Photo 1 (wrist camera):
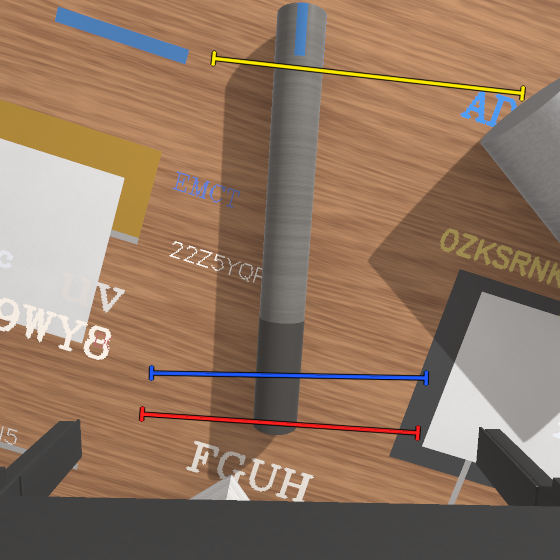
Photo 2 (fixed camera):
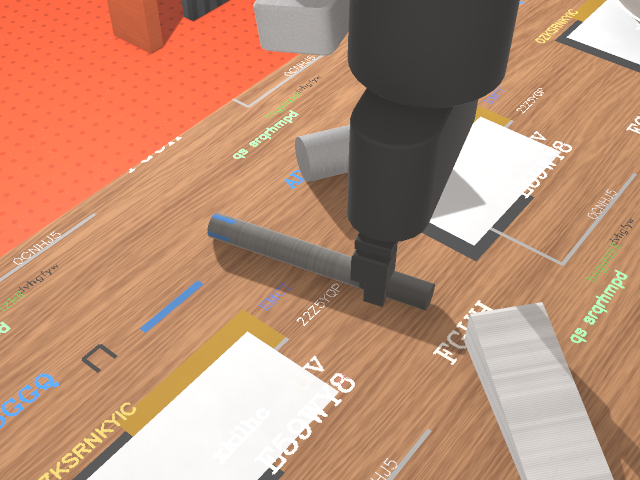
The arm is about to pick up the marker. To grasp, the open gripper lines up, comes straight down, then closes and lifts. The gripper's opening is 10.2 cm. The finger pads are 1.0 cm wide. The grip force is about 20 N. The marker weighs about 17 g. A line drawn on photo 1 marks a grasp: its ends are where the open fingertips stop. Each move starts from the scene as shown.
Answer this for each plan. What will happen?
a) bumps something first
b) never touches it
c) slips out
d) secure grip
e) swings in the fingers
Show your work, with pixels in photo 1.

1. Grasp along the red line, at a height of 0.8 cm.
Open fingertips: [142, 414] and [417, 432]
Way in: clear.
The fingers overlap it by 0.8 cm from their tips.
Width at the pads: 1.5 cm
Once gripped, the pads press on it head-on.
Weight: about 17 g
Center of mass: [287, 234], 6.8 cm horizontally from the middle of where it's gripped
The pads can hold that.
Answer: d

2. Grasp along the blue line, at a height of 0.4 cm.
Open fingertips: [151, 372] and [426, 378]
Way in: clear.
The fingers overlap it by 1.2 cm from their tips.
Width at the pads: 1.5 cm
Once gripped, the pads press on it head-on.
Weight: about 17 g
Center of mass: [287, 234], 5.2 cm horizontally from the middle of where it's gripped
The pads can hold that.
Answer: d
